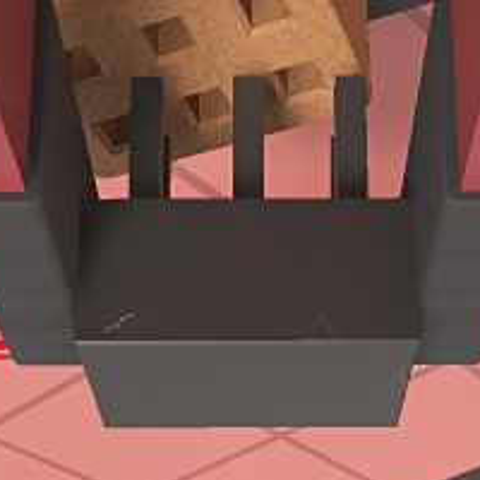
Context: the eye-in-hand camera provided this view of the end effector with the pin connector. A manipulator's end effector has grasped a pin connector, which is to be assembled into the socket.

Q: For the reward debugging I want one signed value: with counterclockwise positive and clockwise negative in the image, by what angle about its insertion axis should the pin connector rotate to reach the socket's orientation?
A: 21°
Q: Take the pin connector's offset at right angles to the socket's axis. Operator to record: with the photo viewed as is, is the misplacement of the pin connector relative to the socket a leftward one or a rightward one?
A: Rightward
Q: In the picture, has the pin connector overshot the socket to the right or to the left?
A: It has overshot to the right.
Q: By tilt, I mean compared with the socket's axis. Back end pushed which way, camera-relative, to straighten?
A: Toward the camera.
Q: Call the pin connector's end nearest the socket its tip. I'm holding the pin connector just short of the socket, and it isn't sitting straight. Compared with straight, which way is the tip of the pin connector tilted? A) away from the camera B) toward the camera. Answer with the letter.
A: B
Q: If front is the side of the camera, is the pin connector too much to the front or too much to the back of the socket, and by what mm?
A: Too much to the back, 5.0 mm.
